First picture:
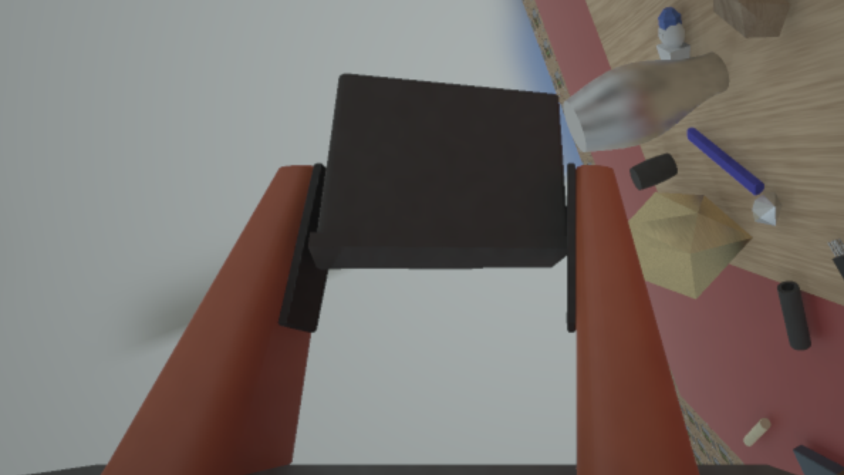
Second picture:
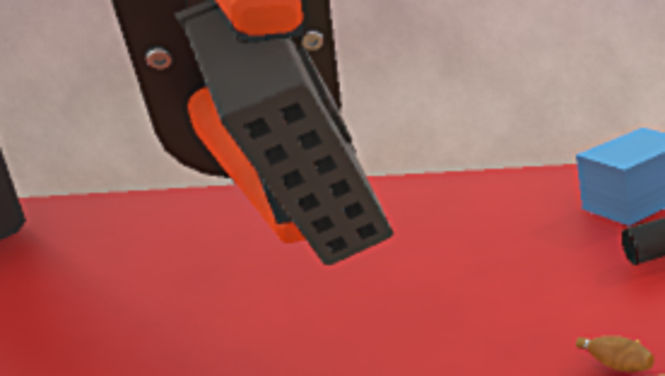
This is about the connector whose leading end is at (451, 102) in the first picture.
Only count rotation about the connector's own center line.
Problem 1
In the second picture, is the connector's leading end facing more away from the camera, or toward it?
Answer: Toward
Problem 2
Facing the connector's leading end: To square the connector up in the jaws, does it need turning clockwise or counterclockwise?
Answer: Clockwise
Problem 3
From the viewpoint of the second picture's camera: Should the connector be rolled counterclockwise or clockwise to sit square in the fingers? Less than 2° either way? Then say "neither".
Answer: Clockwise
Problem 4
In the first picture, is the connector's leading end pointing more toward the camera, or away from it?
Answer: Away
